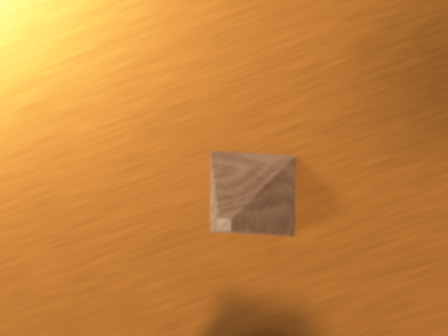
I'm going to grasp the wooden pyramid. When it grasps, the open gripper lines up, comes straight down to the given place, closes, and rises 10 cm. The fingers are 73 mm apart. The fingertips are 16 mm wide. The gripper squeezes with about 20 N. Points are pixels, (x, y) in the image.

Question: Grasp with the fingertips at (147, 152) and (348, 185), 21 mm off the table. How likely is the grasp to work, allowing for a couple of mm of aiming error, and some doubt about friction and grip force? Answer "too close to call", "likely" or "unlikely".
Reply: too close to call
